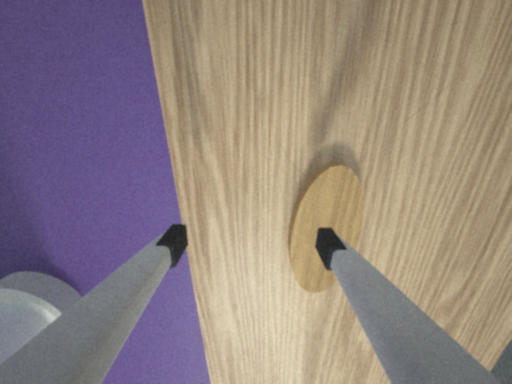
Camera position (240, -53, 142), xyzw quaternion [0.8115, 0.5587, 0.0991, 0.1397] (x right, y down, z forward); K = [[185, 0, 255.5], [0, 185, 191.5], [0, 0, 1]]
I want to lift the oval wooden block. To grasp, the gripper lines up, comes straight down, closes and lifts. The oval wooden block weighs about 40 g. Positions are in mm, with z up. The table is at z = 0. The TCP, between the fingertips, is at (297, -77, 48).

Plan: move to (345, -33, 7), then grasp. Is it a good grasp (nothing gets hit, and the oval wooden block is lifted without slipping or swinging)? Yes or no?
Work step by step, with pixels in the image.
Open fingertips: (276, 237) and (365, 239)
Their height above the table: 7 mm
Way in: clear.
The fingers overlap it by 6 mm from their tips.
Width at the pads: 54 mm
Once gripped, the pads press on it head-on.
Weight: about 40 g
Center of mass: (322, 233), 5 mm horizontally from the middle of where it's gripped
The pads can hold that.
Answer: Yes
